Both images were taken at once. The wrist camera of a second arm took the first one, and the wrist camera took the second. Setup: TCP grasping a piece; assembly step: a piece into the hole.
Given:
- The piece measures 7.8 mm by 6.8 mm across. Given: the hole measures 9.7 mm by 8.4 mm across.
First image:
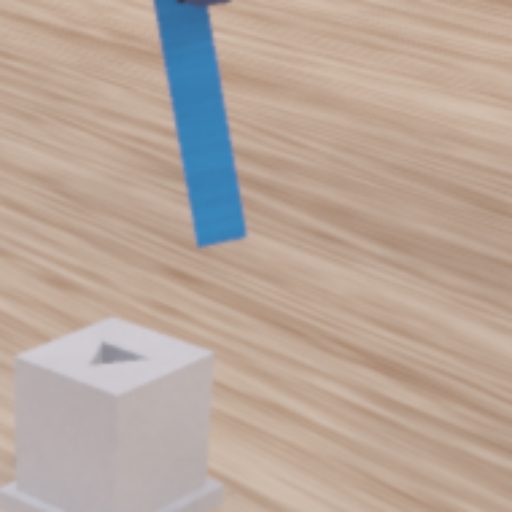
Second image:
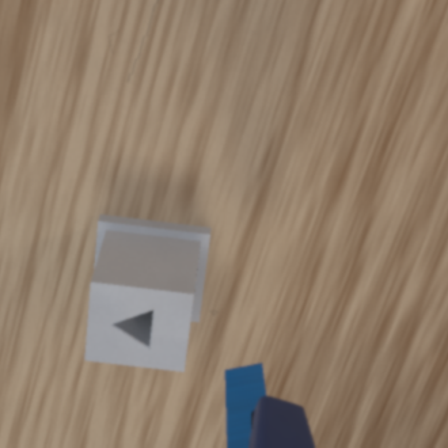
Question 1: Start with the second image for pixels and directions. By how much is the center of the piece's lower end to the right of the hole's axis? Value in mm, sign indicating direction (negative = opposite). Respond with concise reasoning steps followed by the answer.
Tip at (245, 376), hole at (138, 327)
Gap along the axis ≈ 11.7 mm
Pushed straight in, it lands at (247, 342)
Its miss has a component of 109.6 px to the right
Scale that way ≈ 4.66 px/mm
Offset = 109.6 / 4.66 = 23.5 mm
=> +23.5
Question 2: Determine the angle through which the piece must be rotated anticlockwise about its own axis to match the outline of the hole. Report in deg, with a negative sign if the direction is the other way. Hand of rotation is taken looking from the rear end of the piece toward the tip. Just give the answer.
+12
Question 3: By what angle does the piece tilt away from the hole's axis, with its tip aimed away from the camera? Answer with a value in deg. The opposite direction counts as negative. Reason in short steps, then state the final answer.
Tip at (245, 376)
20 mm back along its center line: (248, 413)
If it were straight, that would be at (242, 442)
The difference has a component of 25.9 px nearer to the camera
At about 4.27 px/mm, that's 25.9 / 4.27 = 6.1 mm
Its rear end leans asin(6.1 / 20) = 18° that way, so its tip points further from the camera
=> +18
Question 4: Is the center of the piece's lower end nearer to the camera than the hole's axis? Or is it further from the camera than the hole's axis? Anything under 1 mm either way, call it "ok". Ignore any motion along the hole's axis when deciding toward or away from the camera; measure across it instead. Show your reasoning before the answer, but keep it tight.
The second image: tip at (245, 376), hole at (138, 327)
The first image: tip at (220, 241), hole at (115, 354)
Let g be the gap along the axis, d the offset away from the second image's camera, and s the offset to the right in the second image
s ≈ 23.5 mm
In the second image it looks 5.6 mm out along the axis: 0.58 g + 0.81 d - 0.07 s = 5.6
In the first image it looks 17.6 mm out along the axis: 0.92 g - 0.25 d + 0.29 s = 17.6
Solving: g = 11.8 mm, d = 0.5 mm
=> ok
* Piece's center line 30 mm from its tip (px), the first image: (185, 41)
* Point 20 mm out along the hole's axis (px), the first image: (118, 223)
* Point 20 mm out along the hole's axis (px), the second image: (126, 386)
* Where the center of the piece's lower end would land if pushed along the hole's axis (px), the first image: (216, 313)
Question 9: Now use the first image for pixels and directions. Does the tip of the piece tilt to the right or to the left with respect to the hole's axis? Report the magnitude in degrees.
Right, 13°
